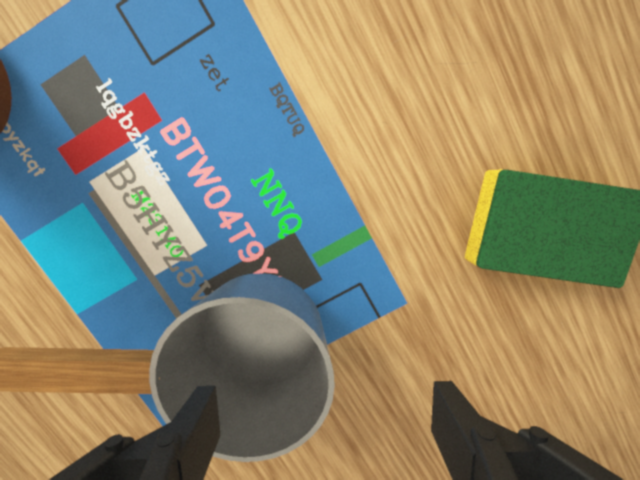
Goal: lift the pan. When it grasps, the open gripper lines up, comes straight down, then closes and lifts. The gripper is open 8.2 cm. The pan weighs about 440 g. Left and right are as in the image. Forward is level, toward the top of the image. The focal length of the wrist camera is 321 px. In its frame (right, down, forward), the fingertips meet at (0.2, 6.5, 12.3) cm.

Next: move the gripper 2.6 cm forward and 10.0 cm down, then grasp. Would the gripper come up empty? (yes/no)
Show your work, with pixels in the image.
Open fingertips: (261, 270) and (383, 267)
Their height above the table: 3.1 cm
Way in: a finger hits the pan at (251, 298).
Answer: yes

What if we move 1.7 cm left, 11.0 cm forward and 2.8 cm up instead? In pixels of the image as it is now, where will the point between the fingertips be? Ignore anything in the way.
(254, 77)

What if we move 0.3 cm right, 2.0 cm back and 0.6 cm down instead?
(332, 441)
